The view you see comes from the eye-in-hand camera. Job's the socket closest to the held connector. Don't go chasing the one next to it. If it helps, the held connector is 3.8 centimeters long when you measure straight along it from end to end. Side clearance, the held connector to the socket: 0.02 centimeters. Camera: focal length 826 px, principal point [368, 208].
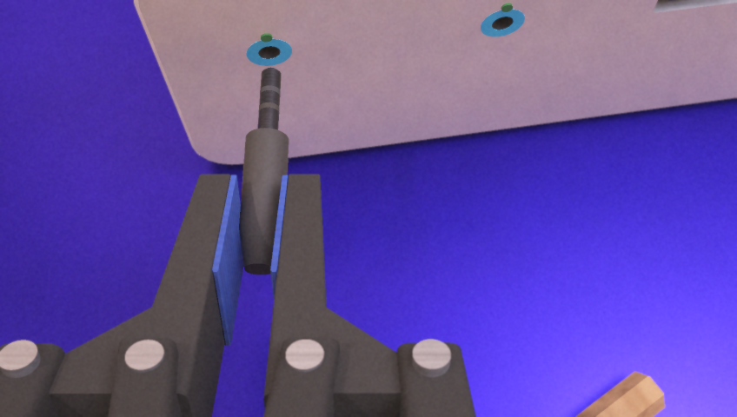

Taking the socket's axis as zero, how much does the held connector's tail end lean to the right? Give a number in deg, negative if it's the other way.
-8.7
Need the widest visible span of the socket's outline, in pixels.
22 px
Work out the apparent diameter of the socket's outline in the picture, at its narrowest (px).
13 px
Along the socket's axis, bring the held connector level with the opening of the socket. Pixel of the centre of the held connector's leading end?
[269, 52]
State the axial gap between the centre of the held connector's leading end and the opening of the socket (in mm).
4 mm
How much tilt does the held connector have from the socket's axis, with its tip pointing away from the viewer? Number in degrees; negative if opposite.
2.7
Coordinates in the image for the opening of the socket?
[269, 52]
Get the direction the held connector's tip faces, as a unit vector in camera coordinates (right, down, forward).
[0.00, -0.89, 0.45]
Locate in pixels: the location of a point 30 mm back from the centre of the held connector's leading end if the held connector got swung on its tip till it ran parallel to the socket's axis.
[291, 226]
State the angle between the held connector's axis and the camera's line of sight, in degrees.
54.2°
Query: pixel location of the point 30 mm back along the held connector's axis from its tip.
[262, 224]
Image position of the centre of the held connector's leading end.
[271, 71]
